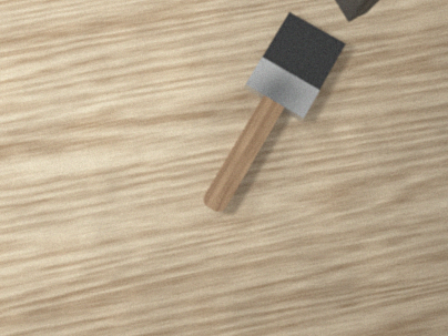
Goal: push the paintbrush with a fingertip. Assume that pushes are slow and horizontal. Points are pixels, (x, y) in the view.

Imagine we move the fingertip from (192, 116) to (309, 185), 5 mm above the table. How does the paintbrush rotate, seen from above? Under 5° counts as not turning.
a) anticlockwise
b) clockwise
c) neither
a
